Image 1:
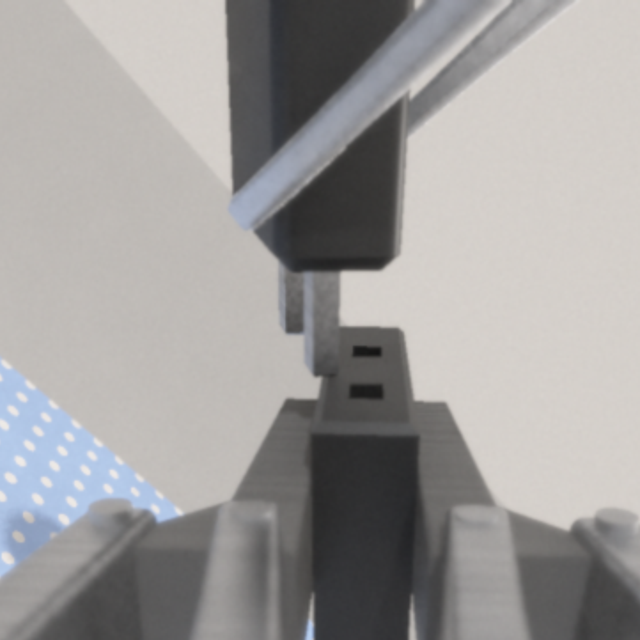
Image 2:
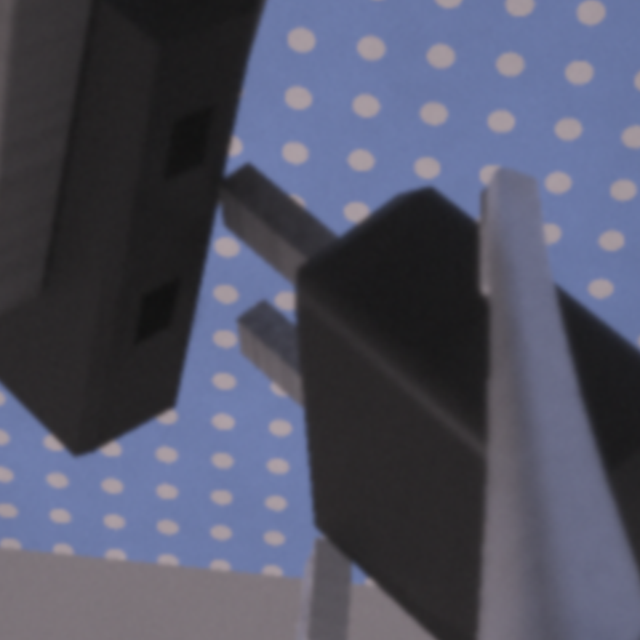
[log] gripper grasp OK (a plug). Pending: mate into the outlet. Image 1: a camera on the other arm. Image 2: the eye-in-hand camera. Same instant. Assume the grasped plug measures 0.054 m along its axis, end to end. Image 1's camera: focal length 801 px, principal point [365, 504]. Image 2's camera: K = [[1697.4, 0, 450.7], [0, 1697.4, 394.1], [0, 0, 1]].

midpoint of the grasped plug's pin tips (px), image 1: [306, 349]
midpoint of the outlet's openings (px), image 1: [366, 369]
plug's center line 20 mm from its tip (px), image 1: [306, 223]
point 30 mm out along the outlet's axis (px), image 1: [371, 162]
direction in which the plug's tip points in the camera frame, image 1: [-0.04, 0.88, 0.47]
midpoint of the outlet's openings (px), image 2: [172, 231]
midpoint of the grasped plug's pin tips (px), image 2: [241, 260]
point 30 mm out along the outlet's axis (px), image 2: [389, 427]
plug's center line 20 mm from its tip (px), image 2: [374, 376]
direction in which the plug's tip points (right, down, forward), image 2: [-0.70, -0.60, 0.38]
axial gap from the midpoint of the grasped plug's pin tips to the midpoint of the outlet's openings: 0.8 mm
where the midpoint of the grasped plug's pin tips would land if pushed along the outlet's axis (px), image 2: [236, 255]
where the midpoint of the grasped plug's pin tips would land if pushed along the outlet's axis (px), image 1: [306, 354]

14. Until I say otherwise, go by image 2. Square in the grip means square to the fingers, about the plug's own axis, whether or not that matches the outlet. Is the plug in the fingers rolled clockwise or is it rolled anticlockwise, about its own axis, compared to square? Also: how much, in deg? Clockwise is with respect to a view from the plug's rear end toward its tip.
27° anticlockwise

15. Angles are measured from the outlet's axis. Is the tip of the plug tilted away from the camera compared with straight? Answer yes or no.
yes

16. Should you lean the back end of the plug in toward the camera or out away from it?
away

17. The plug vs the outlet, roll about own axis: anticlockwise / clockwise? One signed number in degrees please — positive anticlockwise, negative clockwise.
16

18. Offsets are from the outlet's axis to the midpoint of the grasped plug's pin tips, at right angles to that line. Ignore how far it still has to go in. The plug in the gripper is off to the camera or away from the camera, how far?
Away from the camera, 12.9 mm.

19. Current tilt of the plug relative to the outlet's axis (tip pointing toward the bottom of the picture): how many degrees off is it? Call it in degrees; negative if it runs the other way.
1

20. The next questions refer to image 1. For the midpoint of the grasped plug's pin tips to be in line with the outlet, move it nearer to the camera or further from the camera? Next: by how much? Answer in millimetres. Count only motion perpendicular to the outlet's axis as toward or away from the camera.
8.8 mm nearer

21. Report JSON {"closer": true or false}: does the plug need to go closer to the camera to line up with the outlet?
{"closer": true}

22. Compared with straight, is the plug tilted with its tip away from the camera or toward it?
It's tilted with its tip away from the camera.
